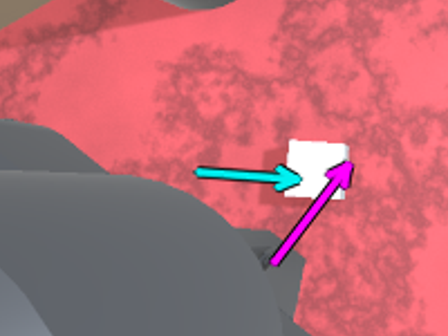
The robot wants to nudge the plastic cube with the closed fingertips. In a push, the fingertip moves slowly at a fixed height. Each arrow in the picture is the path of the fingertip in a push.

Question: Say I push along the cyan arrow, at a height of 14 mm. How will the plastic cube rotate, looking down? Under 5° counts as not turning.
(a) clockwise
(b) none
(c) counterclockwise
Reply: c
